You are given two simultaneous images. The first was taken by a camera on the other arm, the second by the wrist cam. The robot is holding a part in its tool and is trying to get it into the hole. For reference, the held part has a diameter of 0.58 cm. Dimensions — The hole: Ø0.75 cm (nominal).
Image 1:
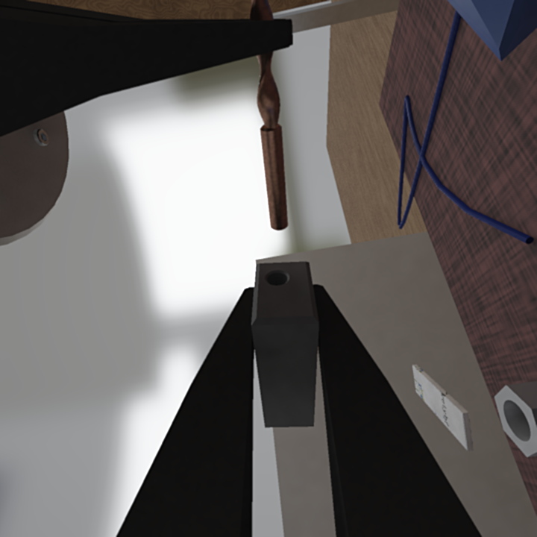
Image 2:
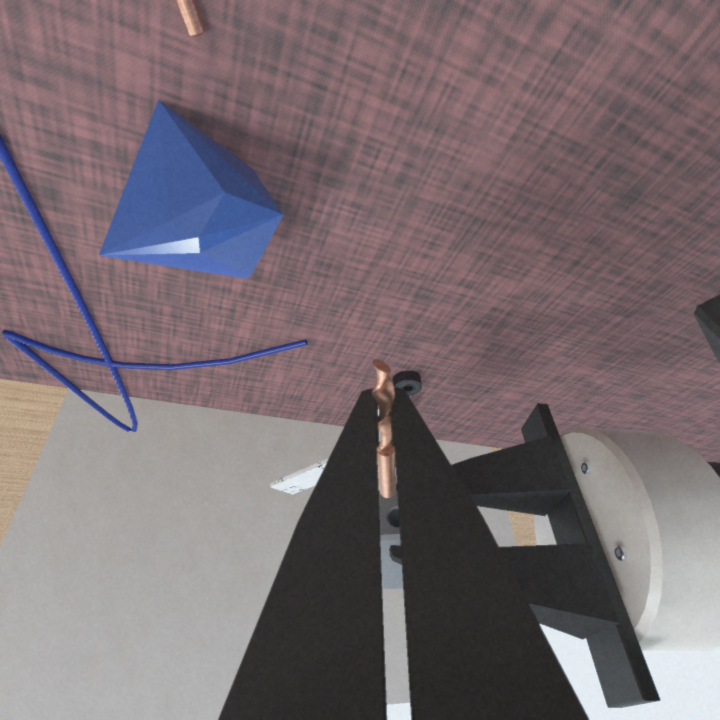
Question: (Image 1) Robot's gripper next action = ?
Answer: Tilt the part's rear end 2° right and 3° away from the camera, pivoting on its leading end. Move the part 1.6 mm left and 2.2 mm toward the camera. Then guide it straight in.
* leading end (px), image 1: x=279, y=226
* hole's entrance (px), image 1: x=277, y=277
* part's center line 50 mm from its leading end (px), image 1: x=262, y=36
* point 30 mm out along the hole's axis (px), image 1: x=272, y=198
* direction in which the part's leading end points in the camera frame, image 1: [0.10, 0.77, 0.63]
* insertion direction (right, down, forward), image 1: [0.06, 0.80, 0.59]
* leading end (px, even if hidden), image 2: x=387, y=490
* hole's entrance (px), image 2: x=397, y=517
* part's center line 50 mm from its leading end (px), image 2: x=383, y=411
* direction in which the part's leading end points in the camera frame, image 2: [0.07, 0.66, 0.75]
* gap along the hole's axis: 19.1 mm
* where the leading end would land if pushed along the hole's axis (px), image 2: x=391, y=513
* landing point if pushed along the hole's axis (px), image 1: x=281, y=273
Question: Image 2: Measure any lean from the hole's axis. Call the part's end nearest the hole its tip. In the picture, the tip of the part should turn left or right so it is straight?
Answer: right
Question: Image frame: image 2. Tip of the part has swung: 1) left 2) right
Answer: 1
